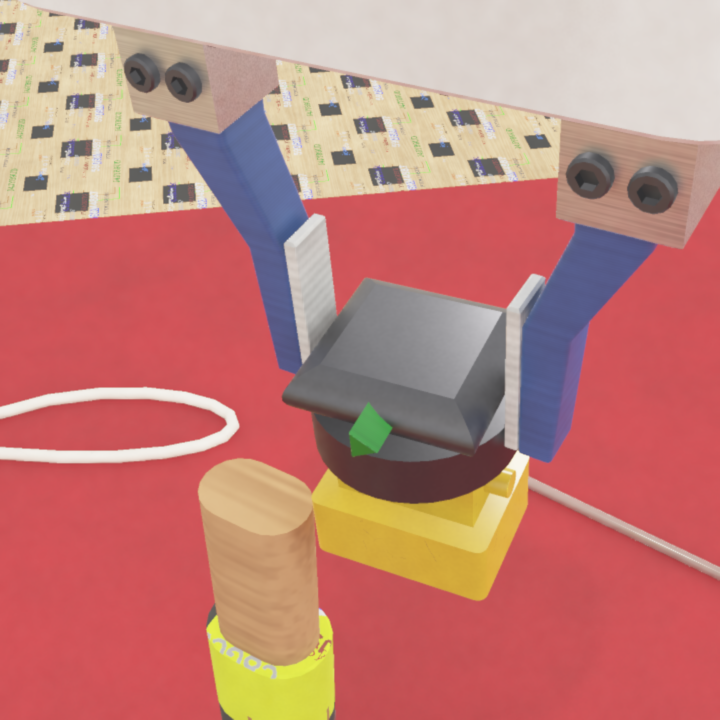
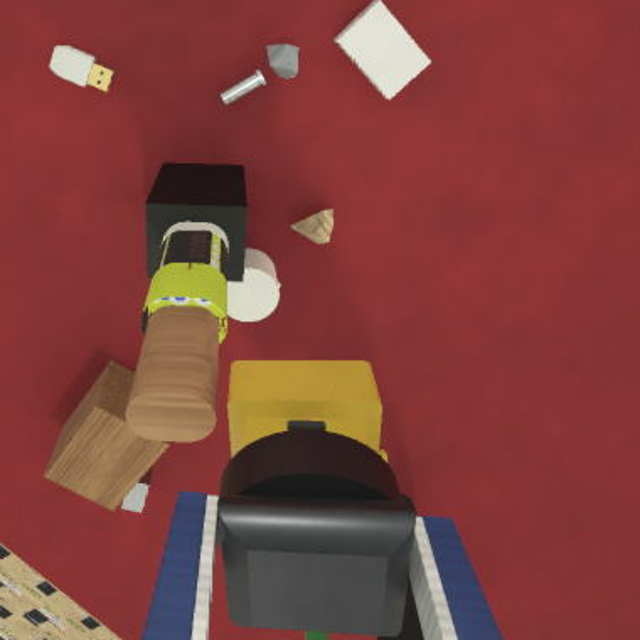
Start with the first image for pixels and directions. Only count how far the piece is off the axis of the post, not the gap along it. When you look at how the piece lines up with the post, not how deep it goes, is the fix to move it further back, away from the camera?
Yes
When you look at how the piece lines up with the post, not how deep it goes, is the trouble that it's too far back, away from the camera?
No
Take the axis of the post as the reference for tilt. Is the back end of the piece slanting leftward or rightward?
It slants leftward.
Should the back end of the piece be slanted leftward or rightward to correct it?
It should be slanted rightward.
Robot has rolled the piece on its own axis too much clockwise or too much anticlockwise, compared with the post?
anticlockwise
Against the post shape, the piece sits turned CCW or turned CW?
CCW
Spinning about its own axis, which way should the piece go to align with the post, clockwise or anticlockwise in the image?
It should go clockwise.
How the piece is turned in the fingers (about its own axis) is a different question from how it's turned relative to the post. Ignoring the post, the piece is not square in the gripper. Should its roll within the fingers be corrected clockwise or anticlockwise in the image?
Clockwise
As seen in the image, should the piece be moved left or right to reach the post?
Left
